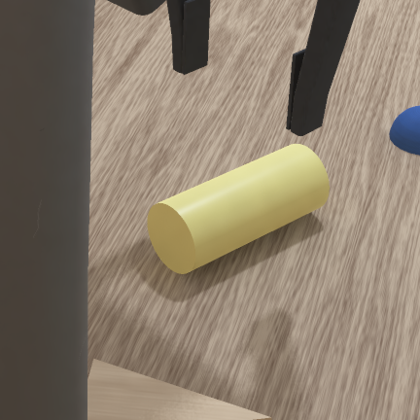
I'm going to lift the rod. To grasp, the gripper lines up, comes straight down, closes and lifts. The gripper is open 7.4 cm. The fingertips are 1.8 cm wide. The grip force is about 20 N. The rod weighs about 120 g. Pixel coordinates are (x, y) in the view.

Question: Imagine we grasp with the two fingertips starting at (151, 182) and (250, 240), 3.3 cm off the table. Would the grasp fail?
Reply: Yes
